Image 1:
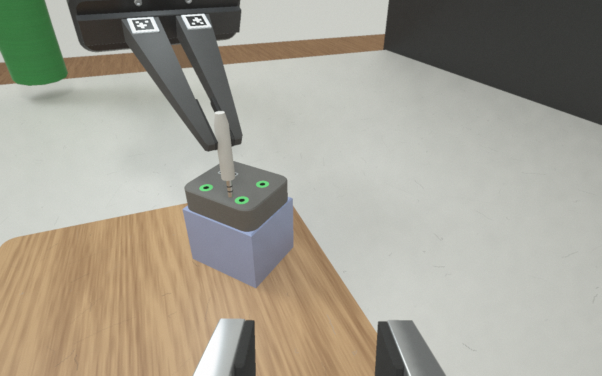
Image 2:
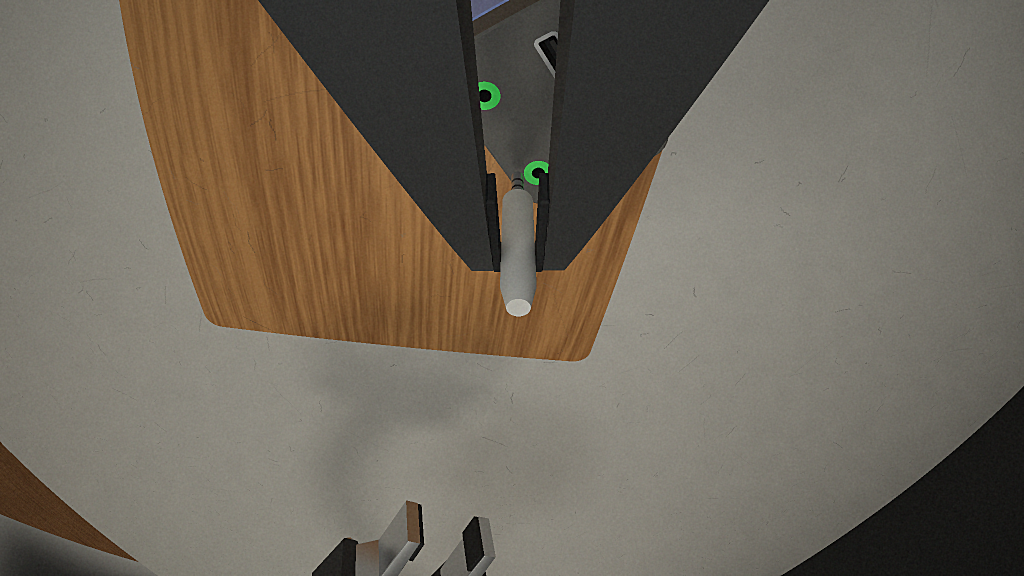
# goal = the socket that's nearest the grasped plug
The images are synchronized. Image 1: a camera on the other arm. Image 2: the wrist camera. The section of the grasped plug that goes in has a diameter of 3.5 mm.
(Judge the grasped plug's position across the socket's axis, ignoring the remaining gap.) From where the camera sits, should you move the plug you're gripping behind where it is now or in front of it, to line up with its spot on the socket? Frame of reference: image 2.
Behind

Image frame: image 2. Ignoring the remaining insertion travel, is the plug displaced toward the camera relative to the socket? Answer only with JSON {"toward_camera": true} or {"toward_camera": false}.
{"toward_camera": true}

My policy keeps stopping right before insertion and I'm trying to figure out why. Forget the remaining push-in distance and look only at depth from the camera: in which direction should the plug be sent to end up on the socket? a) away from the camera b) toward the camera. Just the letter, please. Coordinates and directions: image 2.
a

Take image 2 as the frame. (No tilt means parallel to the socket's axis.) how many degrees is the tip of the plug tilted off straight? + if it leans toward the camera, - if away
-2°

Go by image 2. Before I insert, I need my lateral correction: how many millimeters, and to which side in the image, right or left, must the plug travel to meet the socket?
6.4 mm, right

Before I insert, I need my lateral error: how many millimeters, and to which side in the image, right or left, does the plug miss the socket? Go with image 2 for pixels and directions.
6.4 mm, left
